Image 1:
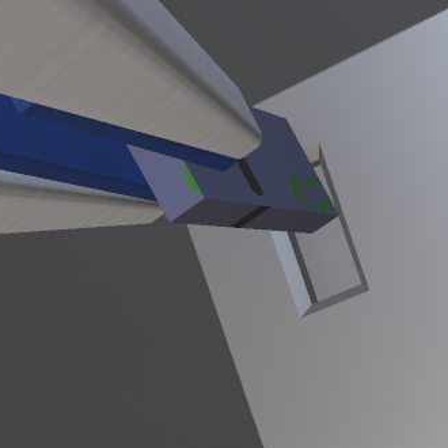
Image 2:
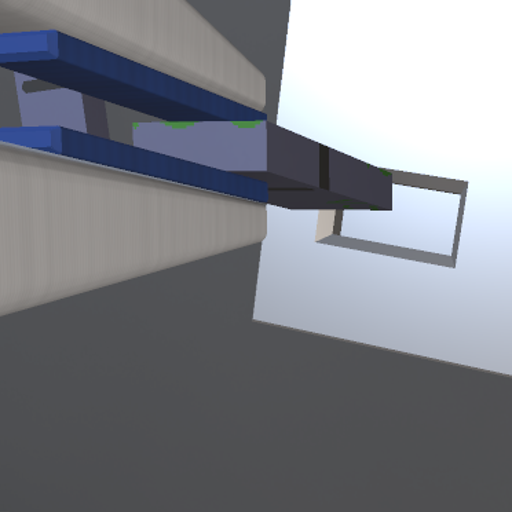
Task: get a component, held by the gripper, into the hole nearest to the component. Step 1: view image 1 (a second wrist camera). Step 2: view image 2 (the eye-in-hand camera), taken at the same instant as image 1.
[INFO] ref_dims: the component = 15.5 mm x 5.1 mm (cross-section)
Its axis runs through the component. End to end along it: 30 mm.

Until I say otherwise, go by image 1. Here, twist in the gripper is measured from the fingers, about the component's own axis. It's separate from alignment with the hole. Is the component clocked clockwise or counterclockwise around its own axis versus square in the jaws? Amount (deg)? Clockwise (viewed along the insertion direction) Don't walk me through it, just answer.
0°

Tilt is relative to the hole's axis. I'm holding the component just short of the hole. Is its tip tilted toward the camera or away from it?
Away from the camera.

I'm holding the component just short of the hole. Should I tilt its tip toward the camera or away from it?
Toward the camera.

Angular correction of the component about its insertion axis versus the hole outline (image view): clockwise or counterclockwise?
clockwise

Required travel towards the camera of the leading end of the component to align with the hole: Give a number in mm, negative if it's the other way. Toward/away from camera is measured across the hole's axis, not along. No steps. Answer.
2.9
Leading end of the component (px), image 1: (299, 176)
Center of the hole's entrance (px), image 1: (309, 231)
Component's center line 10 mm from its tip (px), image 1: (259, 168)
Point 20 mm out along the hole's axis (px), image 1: (218, 212)
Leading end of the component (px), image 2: (341, 191)
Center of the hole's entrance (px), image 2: (389, 212)
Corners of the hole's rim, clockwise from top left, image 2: (333, 171), (455, 191), (446, 254), (325, 232)
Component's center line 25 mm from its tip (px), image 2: (229, 156)
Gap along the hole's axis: 0.7 mm
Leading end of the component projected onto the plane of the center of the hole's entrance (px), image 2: (343, 192)
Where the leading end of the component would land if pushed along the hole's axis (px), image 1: (302, 177)

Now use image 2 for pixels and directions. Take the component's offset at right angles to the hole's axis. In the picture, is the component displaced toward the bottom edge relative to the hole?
No

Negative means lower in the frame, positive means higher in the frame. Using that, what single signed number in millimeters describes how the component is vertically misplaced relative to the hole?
+1.0 mm
